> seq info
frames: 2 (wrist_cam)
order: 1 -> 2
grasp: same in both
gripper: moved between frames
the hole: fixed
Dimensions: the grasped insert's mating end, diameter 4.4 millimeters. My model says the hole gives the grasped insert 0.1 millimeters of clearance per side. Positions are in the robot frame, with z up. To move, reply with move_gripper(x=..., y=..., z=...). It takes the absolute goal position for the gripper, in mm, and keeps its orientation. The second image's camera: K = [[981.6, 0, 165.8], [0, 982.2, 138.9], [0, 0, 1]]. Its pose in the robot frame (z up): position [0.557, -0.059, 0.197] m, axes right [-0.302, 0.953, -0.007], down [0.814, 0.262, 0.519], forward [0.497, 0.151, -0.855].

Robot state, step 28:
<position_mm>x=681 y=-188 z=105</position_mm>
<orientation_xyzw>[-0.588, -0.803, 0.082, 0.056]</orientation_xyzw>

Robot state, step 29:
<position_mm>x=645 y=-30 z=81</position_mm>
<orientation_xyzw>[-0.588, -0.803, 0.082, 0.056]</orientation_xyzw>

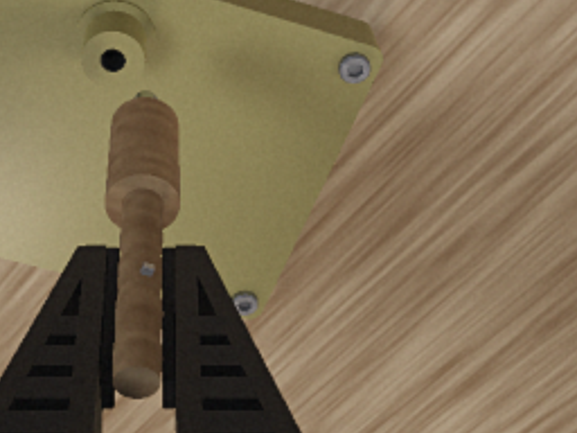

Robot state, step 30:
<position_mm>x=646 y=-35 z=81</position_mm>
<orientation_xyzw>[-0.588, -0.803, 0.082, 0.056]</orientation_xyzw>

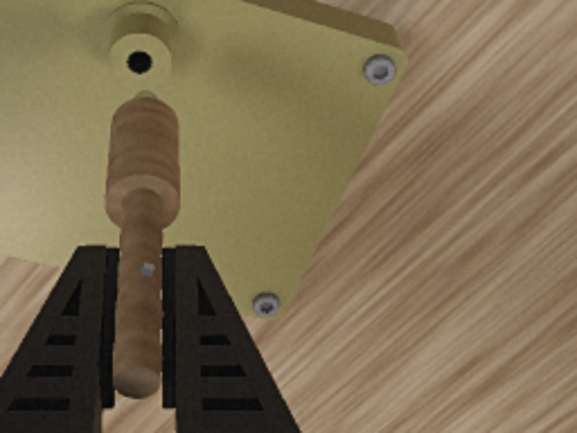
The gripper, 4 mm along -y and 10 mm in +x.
move_gripper(x=656, y=-39, z=81)

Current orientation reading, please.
[-0.588, -0.803, 0.082, 0.056]

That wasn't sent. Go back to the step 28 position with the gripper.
move_gripper(x=681, y=-188, z=105)
